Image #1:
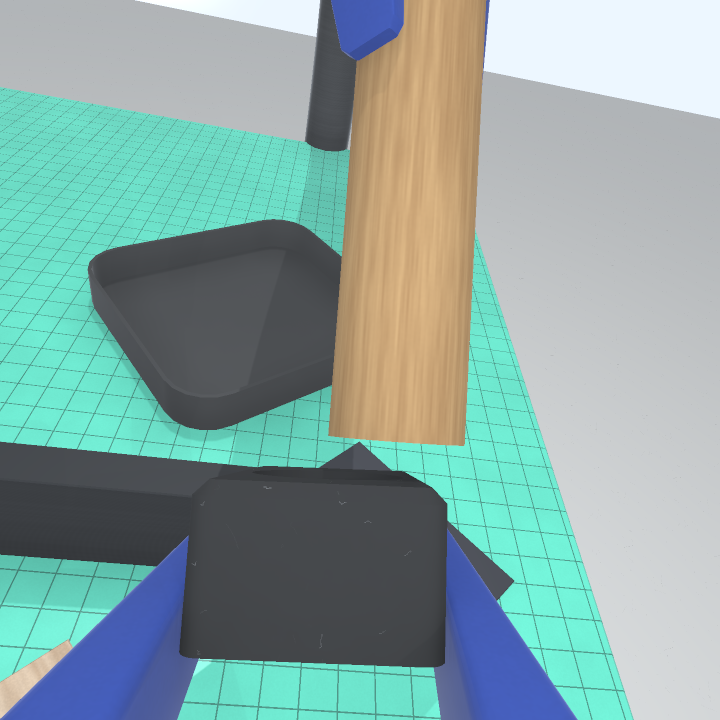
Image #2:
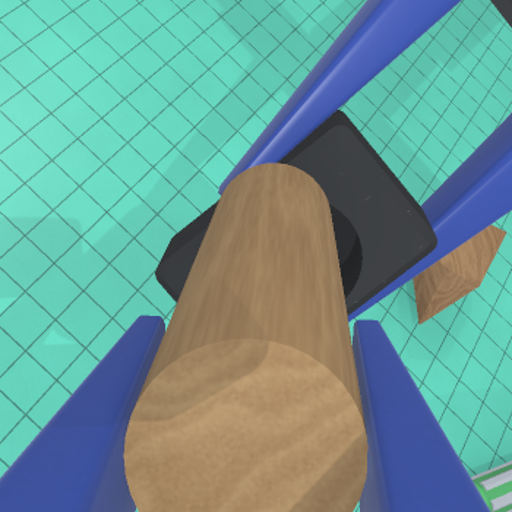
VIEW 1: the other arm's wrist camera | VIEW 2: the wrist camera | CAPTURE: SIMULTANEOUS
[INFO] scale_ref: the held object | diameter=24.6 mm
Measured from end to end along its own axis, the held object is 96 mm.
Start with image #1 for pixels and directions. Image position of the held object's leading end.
x=395, y=440
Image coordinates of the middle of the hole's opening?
x=328, y=474
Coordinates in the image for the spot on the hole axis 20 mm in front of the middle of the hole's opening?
x=333, y=366
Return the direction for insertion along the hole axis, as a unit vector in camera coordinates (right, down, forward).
[-0.04, 0.99, -0.15]
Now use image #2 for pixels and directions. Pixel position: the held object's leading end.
x=273, y=219
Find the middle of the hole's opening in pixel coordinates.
x=300, y=257
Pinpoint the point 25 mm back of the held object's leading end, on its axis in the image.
x=269, y=253
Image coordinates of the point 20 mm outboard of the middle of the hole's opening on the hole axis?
x=300, y=291
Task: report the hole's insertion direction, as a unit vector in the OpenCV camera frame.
[-0.01, -0.13, 0.99]
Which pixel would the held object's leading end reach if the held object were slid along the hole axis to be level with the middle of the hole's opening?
x=274, y=210
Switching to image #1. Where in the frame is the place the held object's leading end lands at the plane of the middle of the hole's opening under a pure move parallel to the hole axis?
x=394, y=477
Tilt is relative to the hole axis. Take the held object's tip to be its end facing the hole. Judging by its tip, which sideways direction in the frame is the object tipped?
Left
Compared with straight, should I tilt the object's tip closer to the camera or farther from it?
Closer to the camera.
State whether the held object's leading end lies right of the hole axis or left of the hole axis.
right
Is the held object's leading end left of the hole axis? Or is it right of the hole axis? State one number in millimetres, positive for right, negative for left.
12.0
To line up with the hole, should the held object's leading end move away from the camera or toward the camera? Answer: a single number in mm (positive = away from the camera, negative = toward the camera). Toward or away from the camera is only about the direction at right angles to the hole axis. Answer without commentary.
2.1
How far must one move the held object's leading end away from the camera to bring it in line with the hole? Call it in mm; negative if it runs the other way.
2.1
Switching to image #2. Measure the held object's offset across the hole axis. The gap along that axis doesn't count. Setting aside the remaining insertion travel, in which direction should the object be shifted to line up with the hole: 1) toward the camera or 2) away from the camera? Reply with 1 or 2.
2
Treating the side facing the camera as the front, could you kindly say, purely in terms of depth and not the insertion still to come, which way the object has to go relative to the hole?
Toward the back
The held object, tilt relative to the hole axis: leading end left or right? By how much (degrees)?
0°
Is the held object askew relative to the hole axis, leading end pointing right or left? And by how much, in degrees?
0°
